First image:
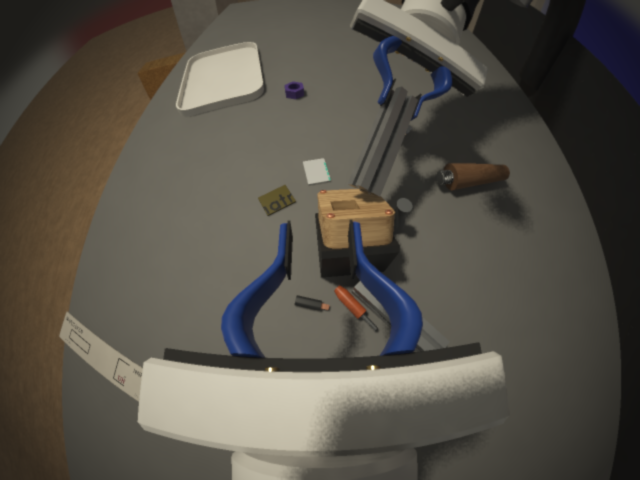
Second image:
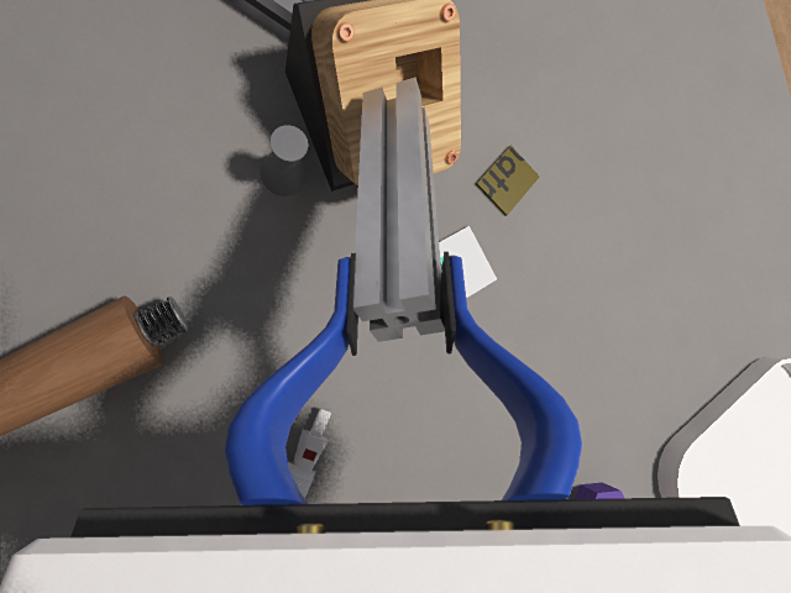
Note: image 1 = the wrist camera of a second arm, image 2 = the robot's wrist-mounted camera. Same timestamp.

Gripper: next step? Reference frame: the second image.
Swing the held extrusion's rear end 30 degrees toward the top of the picture and 16 degrees away from the viewer, pivoting on its leading end. Roll it 16 degrees clockwise, as seen from its rear end. Shift the held extrusion 12.6 mm toward the top of the picture and 11.1 mm away from the viewer. Then push it straight in.
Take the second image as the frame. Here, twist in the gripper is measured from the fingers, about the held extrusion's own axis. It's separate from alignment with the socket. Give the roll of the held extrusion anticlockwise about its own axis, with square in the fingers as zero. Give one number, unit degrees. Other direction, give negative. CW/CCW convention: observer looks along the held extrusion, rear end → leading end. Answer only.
16
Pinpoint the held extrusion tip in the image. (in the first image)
(363, 190)
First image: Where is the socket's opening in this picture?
(344, 204)
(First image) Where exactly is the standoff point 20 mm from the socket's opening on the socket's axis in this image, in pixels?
(344, 179)
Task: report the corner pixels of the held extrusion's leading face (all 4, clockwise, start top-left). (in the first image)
(347, 184), (360, 185), (380, 196), (366, 194)
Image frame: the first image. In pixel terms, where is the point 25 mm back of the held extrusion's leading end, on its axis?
(375, 161)
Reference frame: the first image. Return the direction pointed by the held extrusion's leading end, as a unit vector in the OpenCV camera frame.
[-0.39, 0.92, 0.09]
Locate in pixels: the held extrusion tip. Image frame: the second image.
(397, 108)
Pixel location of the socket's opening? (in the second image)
(420, 80)
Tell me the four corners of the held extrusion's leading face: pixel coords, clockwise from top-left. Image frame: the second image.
(362, 92), (415, 77), (429, 122), (380, 136)
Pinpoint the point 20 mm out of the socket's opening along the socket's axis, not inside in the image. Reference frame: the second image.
(447, 90)
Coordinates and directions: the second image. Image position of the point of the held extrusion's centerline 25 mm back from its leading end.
(398, 152)
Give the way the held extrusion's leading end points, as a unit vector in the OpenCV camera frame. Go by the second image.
[-0.01, -0.83, 0.56]
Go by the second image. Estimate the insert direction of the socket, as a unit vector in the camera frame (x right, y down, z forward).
[-0.46, -0.51, 0.72]
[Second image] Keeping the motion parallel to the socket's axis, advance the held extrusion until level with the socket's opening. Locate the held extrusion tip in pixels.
(386, 102)
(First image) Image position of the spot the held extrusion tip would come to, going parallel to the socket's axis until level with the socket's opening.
(363, 201)
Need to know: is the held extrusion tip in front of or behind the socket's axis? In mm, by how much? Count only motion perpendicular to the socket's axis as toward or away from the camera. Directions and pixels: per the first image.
8.2 mm behind
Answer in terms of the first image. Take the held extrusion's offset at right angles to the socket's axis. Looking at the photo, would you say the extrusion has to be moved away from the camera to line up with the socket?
No
